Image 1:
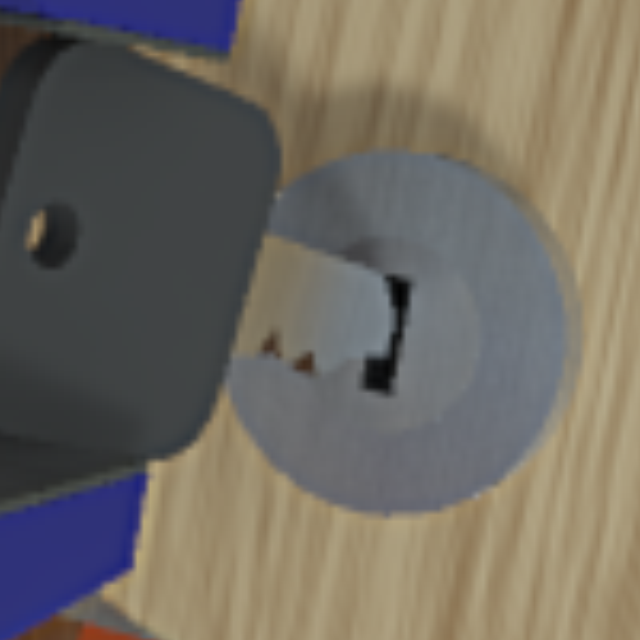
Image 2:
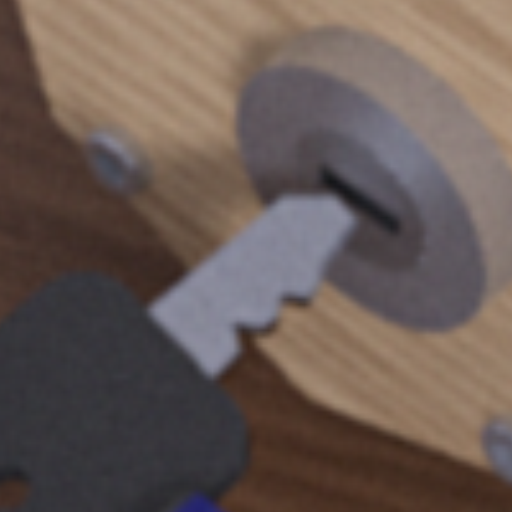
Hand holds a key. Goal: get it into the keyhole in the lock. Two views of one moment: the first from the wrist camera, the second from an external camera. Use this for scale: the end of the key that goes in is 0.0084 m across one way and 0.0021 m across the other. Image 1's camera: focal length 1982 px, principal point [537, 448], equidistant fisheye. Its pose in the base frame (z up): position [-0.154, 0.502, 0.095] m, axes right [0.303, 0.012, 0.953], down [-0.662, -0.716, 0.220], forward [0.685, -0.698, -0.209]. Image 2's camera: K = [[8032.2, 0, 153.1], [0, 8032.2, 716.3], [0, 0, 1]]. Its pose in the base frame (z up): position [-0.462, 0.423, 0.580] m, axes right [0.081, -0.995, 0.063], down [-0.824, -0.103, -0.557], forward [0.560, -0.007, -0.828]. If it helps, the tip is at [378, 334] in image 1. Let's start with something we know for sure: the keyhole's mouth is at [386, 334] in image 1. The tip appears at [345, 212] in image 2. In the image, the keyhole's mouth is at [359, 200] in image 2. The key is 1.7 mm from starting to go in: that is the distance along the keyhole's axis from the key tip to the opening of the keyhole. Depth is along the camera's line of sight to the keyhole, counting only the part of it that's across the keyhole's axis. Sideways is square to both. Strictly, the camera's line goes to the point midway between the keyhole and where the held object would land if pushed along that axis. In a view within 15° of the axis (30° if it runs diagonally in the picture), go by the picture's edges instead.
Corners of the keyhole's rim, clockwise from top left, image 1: [381, 272], [413, 279], [392, 396], [360, 388]
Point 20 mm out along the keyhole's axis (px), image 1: [290, 352]
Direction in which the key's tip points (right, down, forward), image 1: [0.47, 0.12, 0.87]
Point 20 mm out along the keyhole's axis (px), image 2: [202, 340]
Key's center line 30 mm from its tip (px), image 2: [71, 442]
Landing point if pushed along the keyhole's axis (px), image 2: [358, 200]
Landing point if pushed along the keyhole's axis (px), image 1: [385, 333]
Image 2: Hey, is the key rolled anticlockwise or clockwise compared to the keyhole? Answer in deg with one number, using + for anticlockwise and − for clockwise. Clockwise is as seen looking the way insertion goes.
-1.2
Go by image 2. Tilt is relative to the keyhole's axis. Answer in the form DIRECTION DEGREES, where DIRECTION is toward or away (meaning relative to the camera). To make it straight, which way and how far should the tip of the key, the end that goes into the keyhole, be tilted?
away 19.6
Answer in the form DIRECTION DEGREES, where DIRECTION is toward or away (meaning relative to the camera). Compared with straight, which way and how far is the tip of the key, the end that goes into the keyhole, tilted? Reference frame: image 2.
toward 19.6
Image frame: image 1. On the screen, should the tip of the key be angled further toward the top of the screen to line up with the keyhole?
Yes
